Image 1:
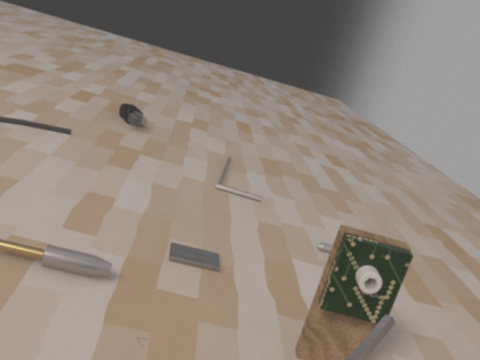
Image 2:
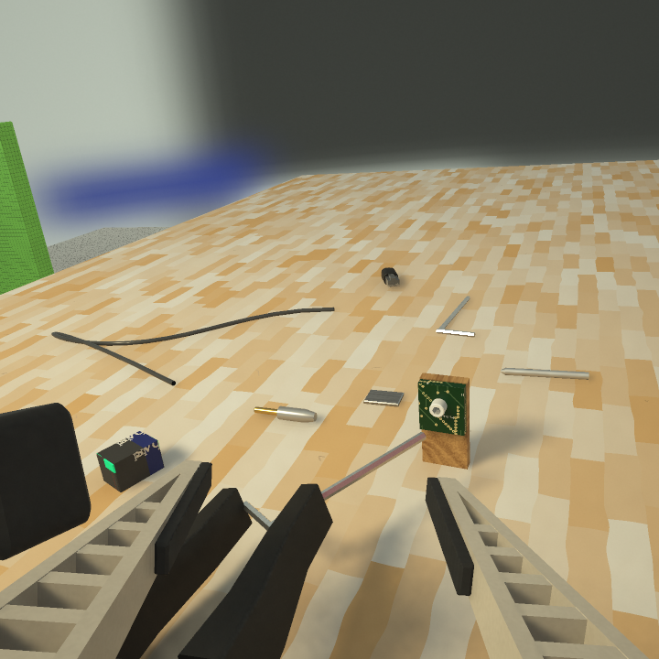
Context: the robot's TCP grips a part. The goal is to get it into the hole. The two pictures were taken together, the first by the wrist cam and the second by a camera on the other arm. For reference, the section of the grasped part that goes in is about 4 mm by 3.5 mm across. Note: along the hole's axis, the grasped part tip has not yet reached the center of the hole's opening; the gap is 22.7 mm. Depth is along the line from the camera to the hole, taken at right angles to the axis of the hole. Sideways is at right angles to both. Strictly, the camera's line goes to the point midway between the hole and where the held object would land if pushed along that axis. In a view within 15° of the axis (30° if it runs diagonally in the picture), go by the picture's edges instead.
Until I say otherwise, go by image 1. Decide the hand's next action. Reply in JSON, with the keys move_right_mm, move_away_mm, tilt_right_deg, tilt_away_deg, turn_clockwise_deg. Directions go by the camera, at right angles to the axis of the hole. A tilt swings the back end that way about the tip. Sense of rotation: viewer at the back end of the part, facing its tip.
{"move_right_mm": 0.1, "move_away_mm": 0.0, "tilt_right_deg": 28, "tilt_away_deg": 19, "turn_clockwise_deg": 16}
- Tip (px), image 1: (388, 320)
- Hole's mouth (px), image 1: (370, 283)
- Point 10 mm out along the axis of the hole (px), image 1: (378, 298)
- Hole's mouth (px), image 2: (436, 410)
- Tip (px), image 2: (423, 435)
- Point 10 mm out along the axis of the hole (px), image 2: (431, 421)
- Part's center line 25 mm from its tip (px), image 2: (381, 460)
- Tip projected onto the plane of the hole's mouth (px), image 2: (436, 411)
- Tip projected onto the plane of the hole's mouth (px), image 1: (370, 284)
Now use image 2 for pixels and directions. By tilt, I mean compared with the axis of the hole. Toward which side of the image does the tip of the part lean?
Right
